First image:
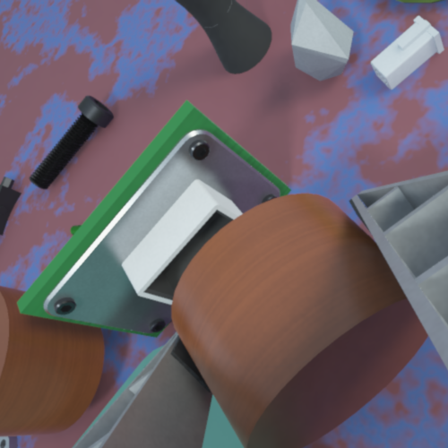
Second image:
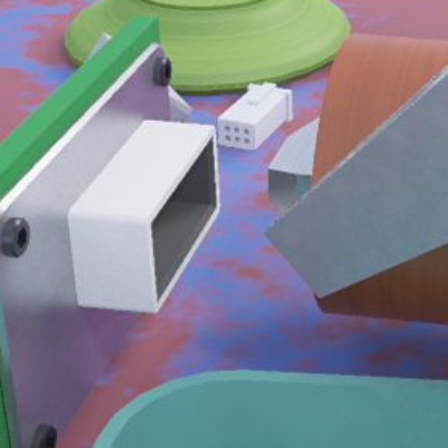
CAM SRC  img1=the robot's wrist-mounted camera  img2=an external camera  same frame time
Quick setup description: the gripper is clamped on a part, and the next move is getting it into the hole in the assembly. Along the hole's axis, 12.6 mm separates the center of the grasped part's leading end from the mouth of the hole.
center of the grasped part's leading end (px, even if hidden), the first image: (242, 248)
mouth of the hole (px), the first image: (197, 259)
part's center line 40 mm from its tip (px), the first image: (331, 359)
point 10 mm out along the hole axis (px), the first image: (212, 281)
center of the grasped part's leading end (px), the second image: (278, 166)
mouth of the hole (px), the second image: (186, 214)
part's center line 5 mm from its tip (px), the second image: (305, 169)
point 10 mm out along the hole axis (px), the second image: (243, 219)
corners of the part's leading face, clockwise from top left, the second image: (287, 136), (288, 165), (268, 198), (267, 168)
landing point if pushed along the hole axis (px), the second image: (210, 160)
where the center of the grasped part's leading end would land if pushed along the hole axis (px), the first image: (220, 220)
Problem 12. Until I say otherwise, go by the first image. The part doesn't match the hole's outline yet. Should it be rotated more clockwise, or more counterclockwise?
It should be rotated more counterclockwise.
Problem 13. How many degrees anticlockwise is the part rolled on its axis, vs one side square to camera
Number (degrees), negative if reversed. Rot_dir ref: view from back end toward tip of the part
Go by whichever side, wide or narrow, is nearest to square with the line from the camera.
13
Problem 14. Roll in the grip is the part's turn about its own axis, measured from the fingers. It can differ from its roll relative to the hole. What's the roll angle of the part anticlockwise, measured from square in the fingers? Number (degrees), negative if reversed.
0
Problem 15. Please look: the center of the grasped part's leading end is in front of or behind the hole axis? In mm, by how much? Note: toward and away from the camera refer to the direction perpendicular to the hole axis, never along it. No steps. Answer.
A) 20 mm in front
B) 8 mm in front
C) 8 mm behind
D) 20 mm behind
B
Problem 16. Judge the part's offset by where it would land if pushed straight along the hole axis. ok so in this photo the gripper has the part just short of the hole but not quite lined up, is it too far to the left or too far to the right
too far to the right
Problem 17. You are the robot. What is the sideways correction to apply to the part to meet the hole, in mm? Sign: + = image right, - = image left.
-12 mm
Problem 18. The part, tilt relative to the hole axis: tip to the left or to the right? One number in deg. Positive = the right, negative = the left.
0
